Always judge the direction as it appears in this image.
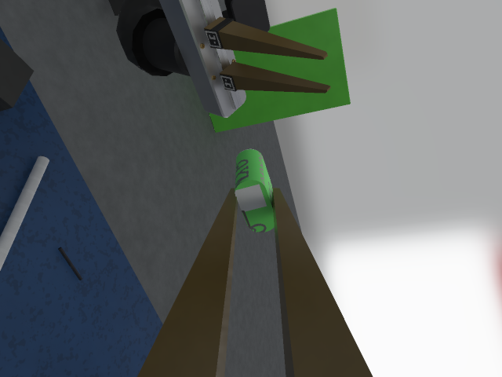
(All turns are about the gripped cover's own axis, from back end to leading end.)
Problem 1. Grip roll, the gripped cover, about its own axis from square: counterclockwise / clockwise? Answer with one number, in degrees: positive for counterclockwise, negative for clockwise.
17
